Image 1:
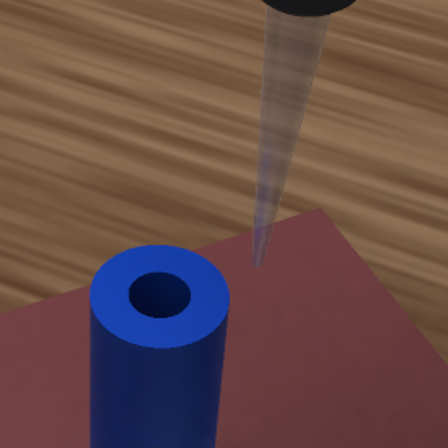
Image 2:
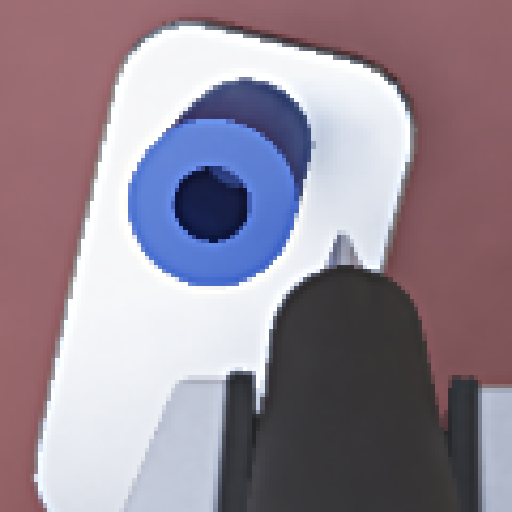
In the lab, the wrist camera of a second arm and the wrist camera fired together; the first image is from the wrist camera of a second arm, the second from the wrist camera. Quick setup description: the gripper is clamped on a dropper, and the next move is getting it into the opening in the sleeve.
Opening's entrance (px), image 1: (159, 294)
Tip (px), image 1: (257, 262)
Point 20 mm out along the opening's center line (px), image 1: (165, 167)
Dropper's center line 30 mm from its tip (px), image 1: (290, 64)
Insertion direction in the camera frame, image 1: [0.00, 0.69, 0.72]
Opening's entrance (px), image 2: (211, 204)
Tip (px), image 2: (342, 239)
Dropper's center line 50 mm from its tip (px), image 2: (347, 373)
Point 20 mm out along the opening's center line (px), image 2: (193, 238)
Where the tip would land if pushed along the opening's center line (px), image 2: (342, 238)
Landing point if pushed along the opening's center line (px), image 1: (257, 263)
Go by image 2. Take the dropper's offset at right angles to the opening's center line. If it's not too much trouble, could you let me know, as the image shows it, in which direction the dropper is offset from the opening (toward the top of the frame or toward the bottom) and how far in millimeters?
Toward the bottom of the frame, 3.3 mm
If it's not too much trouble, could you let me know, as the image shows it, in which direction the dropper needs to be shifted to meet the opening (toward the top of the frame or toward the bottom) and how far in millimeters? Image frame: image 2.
Toward the top of the frame, 3.3 mm
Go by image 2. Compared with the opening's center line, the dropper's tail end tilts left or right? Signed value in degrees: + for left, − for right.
-1
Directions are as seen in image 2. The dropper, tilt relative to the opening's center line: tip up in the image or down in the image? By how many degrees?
Up, 2°
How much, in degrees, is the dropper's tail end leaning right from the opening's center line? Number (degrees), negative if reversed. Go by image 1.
2
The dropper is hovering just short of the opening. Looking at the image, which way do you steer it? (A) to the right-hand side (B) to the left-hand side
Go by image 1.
B
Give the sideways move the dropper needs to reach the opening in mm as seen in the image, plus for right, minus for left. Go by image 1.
-11.1 mm
